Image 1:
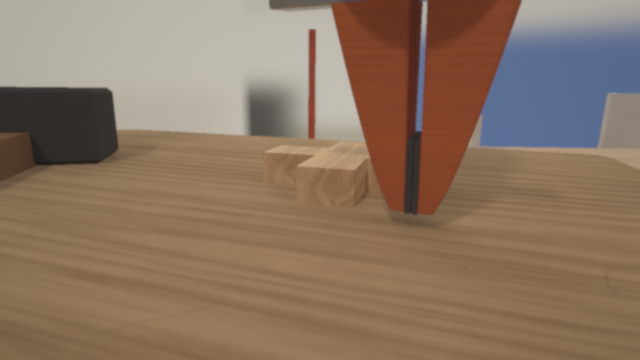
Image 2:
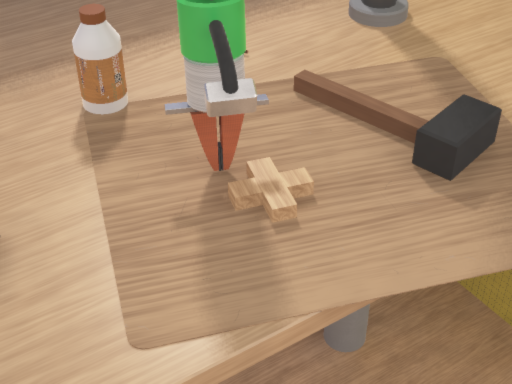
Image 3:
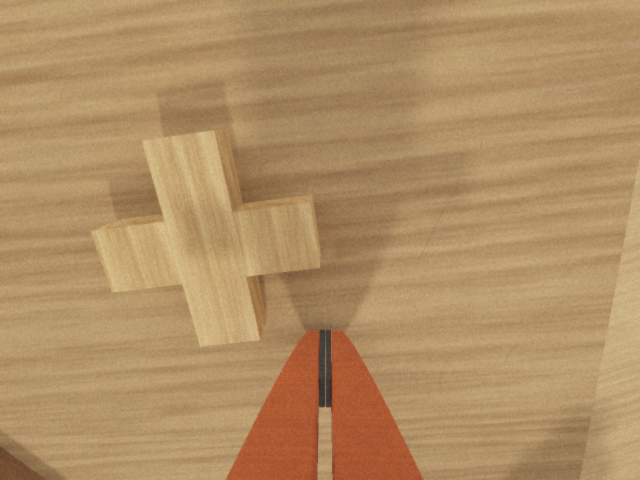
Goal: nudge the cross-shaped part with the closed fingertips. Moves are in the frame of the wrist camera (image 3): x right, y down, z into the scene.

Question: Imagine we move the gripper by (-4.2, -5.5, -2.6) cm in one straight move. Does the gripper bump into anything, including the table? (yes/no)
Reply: yes

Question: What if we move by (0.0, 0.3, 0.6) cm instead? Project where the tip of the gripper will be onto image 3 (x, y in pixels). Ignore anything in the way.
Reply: (324, 344)

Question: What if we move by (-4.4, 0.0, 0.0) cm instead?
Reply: (230, 343)
